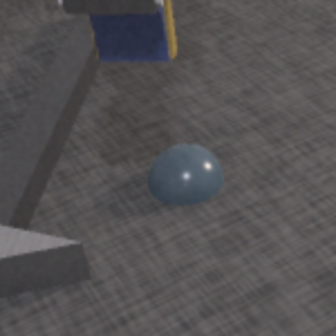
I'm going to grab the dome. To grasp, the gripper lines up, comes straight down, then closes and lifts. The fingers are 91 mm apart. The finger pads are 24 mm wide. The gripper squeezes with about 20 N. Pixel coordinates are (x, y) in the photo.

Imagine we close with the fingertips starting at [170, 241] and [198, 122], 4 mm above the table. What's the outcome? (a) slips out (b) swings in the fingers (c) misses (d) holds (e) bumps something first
d
